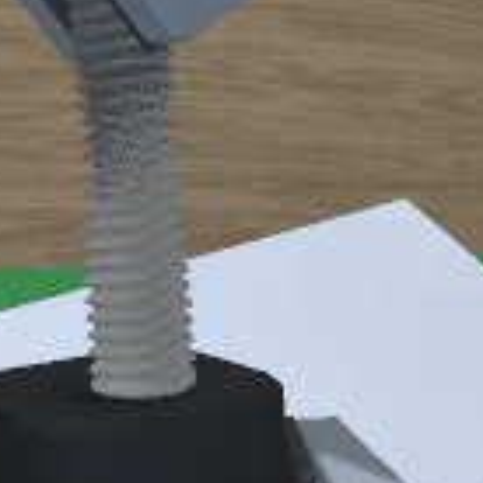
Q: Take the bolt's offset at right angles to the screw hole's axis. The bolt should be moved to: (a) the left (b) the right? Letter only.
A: a

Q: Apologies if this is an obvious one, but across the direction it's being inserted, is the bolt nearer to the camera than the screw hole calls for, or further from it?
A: nearer

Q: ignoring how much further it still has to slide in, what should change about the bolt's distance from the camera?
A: make it farther

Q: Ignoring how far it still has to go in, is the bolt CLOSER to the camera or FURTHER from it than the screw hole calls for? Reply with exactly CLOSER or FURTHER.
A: CLOSER
